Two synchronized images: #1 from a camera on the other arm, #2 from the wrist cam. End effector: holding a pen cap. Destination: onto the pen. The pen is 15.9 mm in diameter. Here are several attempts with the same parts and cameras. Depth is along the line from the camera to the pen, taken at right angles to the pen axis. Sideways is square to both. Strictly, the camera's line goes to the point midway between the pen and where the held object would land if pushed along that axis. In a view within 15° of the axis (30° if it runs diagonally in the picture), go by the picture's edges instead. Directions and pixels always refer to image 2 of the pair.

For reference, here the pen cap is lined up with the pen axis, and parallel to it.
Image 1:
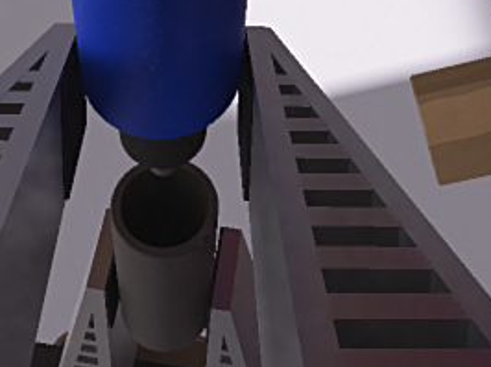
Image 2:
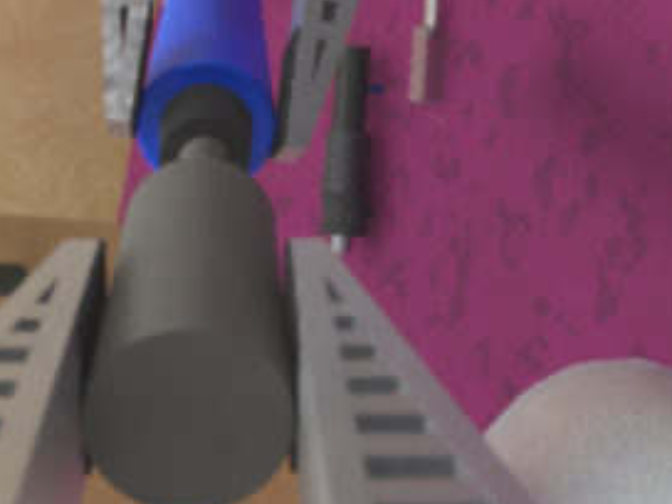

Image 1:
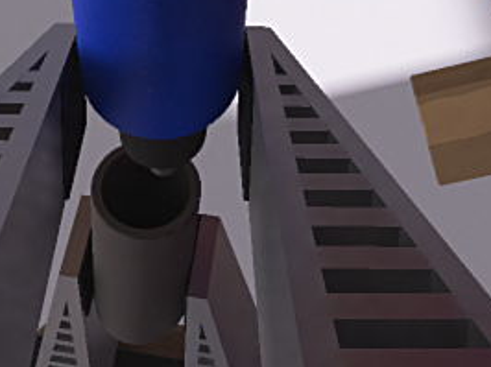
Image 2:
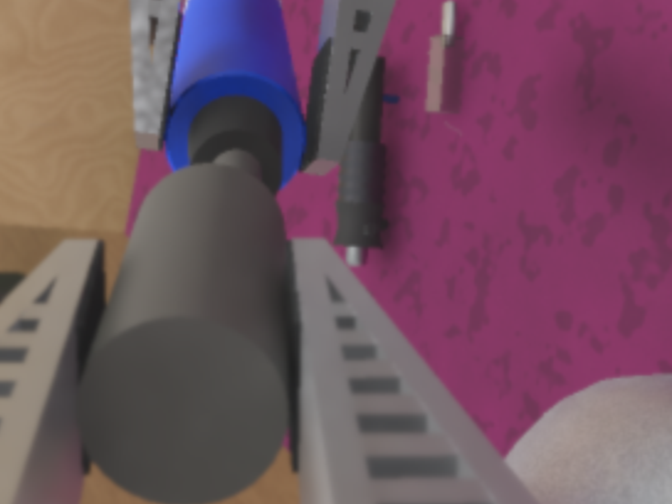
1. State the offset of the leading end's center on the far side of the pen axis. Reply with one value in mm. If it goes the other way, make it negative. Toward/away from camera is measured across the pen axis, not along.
+0.7
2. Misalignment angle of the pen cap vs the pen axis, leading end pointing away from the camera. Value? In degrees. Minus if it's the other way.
+2
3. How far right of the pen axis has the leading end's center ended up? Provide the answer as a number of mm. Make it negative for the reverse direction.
-3.5

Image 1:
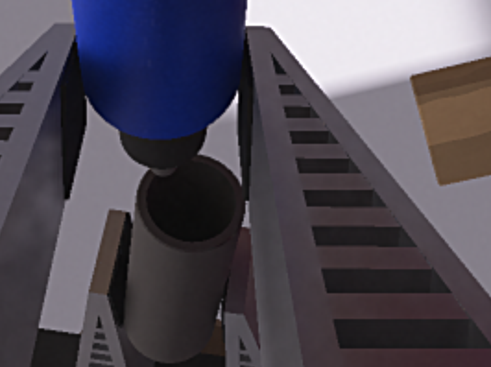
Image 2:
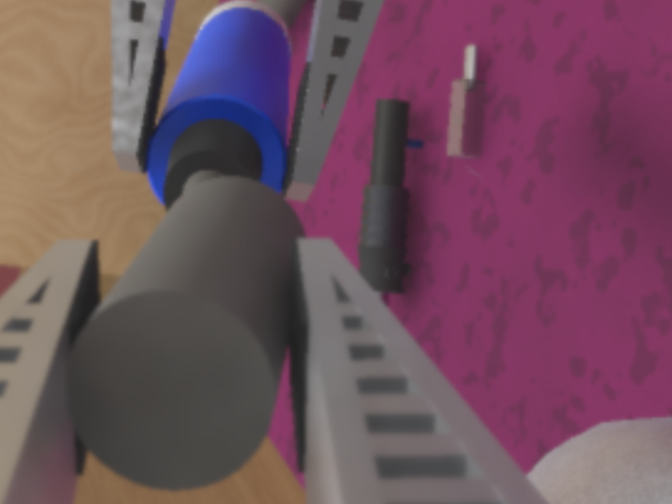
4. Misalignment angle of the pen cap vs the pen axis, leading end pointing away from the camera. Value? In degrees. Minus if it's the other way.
+4
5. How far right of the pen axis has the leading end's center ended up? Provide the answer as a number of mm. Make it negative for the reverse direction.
+4.9

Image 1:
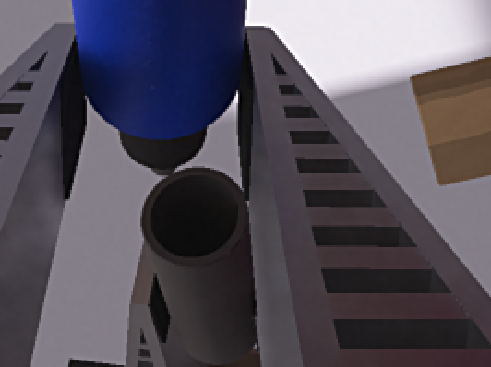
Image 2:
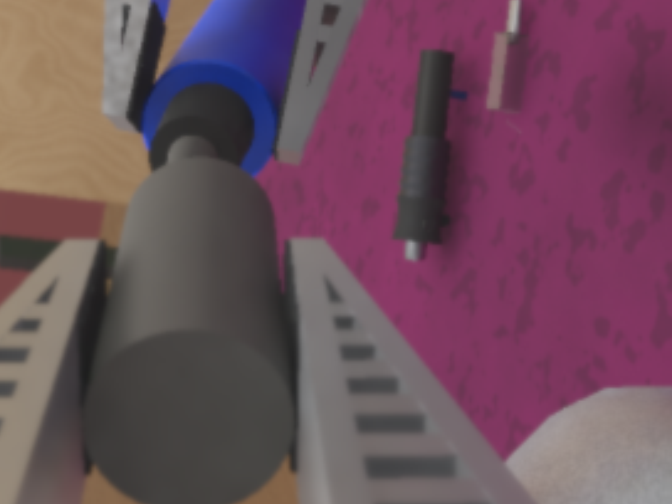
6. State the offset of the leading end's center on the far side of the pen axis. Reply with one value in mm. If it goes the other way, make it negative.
-2.6
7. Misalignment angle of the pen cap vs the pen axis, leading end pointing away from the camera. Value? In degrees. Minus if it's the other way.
+3
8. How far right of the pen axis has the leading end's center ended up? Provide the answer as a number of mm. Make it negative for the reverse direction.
+5.1

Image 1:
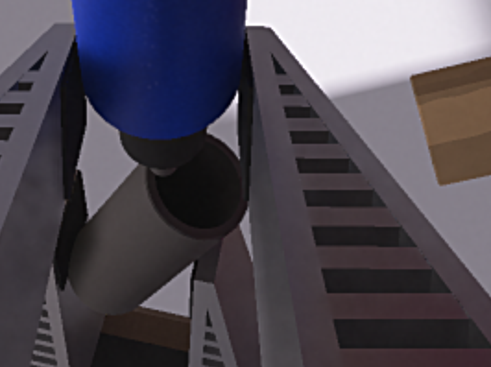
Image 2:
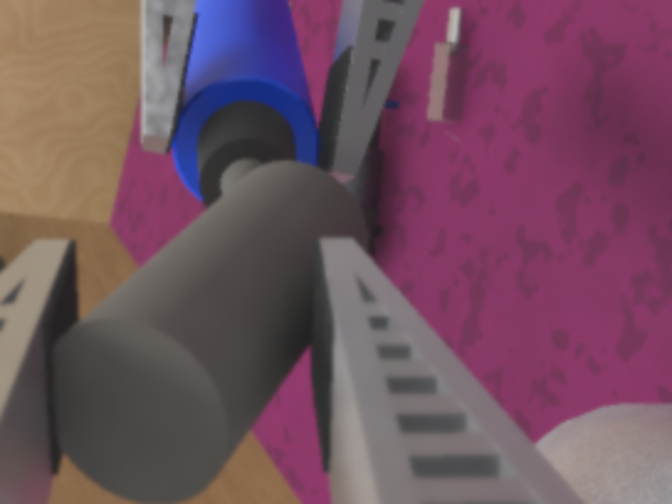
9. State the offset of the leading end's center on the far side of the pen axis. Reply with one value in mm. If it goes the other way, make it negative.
+1.2
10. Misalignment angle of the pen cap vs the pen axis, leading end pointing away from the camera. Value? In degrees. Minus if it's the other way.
+2
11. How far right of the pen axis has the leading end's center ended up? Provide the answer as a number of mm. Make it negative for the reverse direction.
+6.1
